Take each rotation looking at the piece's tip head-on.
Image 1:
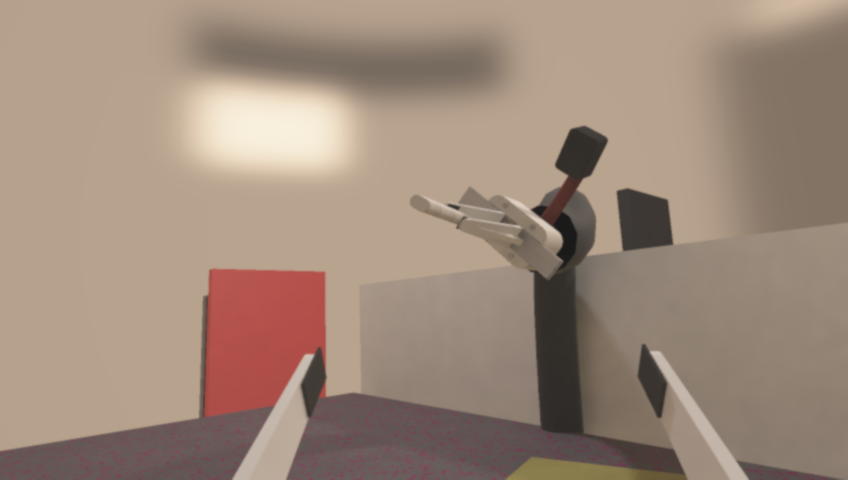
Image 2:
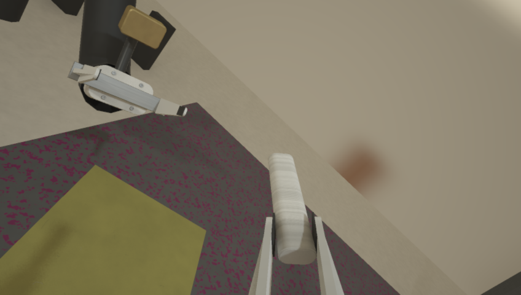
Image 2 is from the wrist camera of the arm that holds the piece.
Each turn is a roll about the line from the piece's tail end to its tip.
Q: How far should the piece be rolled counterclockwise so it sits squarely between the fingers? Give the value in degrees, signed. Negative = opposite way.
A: -11
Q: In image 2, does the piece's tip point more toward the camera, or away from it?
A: away
